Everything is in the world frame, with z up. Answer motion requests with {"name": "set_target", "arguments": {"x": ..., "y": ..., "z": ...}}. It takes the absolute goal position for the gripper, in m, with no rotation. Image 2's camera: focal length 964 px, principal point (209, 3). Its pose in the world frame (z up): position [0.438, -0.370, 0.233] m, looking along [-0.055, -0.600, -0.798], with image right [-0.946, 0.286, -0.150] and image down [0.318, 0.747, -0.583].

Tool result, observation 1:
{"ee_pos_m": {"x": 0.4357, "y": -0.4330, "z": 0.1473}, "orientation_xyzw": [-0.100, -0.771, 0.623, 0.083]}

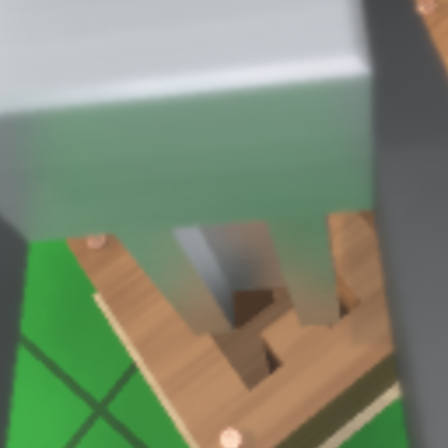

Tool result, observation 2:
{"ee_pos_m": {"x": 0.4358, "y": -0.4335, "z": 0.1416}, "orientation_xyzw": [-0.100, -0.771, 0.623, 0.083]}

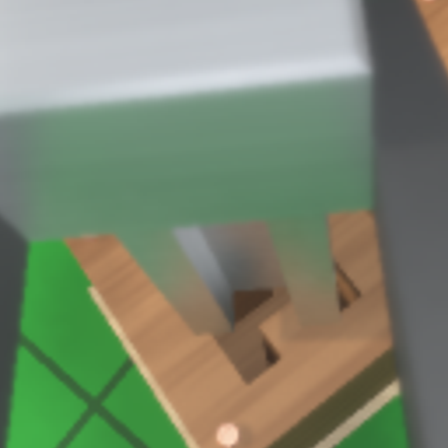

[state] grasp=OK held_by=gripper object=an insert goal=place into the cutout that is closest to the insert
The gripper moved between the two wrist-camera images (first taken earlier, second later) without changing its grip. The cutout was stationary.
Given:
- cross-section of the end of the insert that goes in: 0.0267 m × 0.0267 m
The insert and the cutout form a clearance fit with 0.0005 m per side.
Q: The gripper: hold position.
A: {"name": "set_target", "arguments": {"x": 0.4358, "y": -0.4335, "z": 0.1416}}
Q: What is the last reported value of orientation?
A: [-0.100, -0.771, 0.623, 0.083]
